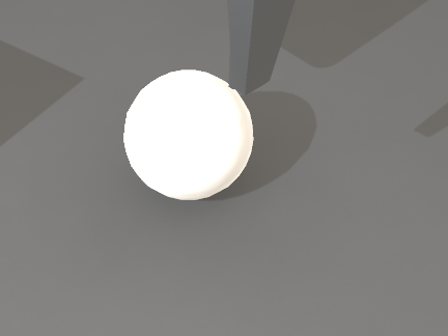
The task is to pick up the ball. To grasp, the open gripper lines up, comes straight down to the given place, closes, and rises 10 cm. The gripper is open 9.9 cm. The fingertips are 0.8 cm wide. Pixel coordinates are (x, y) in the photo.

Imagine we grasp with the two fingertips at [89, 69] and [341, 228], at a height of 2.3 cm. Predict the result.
It's held firmly, and lifts cleanly.
